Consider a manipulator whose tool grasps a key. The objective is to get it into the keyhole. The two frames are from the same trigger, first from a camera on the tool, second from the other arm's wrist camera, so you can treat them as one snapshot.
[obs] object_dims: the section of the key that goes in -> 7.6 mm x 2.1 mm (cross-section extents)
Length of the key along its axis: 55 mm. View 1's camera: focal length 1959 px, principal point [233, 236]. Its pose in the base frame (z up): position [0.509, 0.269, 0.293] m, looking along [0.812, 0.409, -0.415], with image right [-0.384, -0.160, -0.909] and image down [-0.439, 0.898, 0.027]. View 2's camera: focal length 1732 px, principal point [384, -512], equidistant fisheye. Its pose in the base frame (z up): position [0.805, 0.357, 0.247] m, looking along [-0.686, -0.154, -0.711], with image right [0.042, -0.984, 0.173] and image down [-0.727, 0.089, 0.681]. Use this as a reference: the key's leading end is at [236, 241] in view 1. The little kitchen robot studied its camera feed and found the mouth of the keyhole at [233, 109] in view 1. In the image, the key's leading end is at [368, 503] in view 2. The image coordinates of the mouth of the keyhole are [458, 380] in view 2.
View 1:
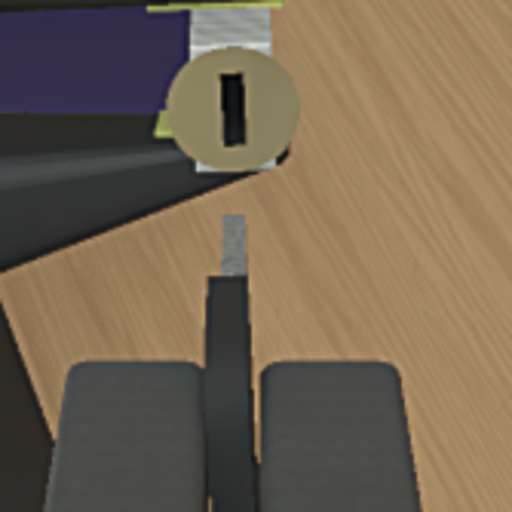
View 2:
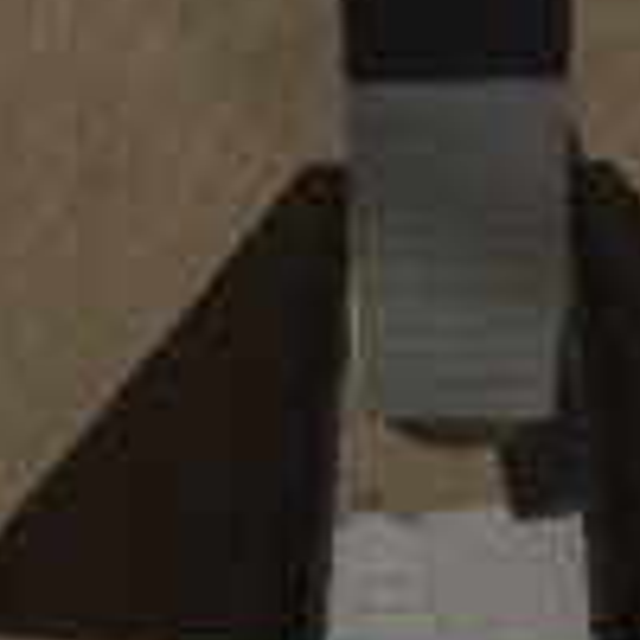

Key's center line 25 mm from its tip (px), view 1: [234, 345]
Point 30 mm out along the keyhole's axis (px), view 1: [233, 231]
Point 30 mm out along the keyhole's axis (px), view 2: [458, 589]
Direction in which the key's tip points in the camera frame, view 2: [-0.10, -0.93, -0.35]
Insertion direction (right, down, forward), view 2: [-0.03, -0.93, -0.35]
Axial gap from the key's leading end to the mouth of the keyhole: 16.3 mm
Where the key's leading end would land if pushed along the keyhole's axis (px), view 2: [360, 381]
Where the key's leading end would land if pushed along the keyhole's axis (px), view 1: [235, 175]
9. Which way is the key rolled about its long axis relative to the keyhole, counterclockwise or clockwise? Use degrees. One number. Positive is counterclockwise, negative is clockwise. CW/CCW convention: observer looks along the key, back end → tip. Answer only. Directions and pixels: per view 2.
0
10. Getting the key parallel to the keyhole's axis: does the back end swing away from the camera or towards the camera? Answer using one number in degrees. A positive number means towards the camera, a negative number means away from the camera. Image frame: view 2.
0
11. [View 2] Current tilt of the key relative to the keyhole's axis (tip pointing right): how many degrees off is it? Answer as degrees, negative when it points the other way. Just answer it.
-4
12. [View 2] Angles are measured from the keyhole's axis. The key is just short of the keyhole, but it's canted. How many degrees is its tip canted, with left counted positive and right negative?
+4°
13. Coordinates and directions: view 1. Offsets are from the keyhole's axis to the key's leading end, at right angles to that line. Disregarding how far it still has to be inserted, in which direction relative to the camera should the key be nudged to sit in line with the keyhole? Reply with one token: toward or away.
toward
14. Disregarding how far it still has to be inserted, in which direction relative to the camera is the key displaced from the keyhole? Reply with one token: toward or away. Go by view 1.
away
